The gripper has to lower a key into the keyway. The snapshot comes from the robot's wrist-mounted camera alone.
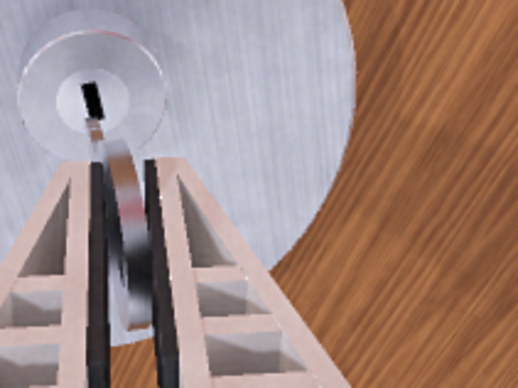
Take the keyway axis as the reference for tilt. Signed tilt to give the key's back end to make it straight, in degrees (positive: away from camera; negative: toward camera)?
-2°
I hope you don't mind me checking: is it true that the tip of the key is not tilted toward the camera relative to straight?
No
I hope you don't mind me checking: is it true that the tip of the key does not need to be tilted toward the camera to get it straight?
Yes
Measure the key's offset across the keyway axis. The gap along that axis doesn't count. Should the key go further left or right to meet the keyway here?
right
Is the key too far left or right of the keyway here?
left
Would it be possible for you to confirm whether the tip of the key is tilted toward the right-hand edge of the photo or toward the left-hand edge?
It is tilted toward the left-hand edge.
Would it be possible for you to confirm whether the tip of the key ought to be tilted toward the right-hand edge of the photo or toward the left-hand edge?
It ought to be tilted toward the right-hand edge.
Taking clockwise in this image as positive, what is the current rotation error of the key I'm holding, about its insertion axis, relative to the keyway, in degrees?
+10°
